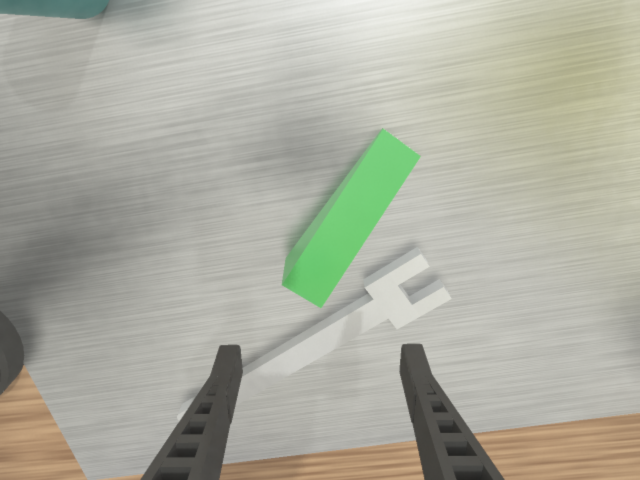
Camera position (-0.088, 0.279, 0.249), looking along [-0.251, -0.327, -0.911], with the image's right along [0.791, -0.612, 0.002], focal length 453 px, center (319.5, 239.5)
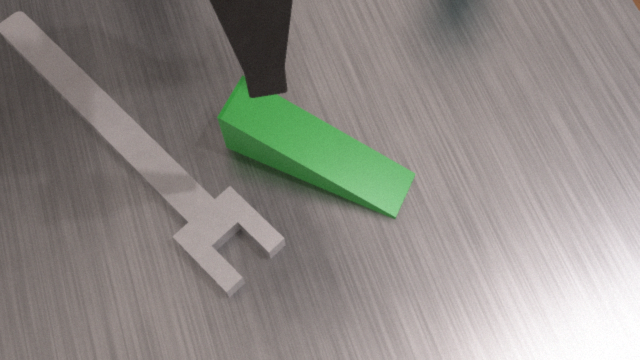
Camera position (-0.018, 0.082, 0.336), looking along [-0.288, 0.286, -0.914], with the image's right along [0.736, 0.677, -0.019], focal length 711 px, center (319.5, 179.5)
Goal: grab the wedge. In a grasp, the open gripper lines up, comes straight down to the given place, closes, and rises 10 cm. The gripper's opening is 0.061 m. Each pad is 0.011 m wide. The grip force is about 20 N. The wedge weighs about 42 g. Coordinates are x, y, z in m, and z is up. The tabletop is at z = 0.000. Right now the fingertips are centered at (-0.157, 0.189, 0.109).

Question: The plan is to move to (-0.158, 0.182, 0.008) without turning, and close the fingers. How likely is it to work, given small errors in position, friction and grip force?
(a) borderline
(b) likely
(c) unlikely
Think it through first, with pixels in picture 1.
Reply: Open fingertips: (274, 256) and (376, 255)
Their height above the table: 0.008 m
Way in: clear.
The fingers overlap it by 0.025 m from their tips.
Width at the pads: 0.039 m
Once gripped, the pads press on it head-on.
Weight: about 42 g
Center of mass: (336, 234), 0.020 m horizontally from the middle of where it's gripped
The pads can hold that.
Answer: b

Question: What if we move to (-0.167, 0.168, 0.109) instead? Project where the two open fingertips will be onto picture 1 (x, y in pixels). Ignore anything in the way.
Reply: (256, 404) and (406, 403)

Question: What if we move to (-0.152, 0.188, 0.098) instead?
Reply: (256, 336) and (406, 335)

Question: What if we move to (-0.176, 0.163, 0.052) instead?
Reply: (264, 337) and (379, 336)

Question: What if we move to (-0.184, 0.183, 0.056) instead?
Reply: (226, 324) and (345, 324)

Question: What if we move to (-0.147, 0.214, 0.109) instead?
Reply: (216, 300) and (384, 299)

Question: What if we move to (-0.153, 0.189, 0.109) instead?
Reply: (249, 354) and (408, 353)

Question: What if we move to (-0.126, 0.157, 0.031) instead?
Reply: (345, 275) and (456, 275)

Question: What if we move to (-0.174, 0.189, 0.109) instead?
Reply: (209, 380) and (363, 379)
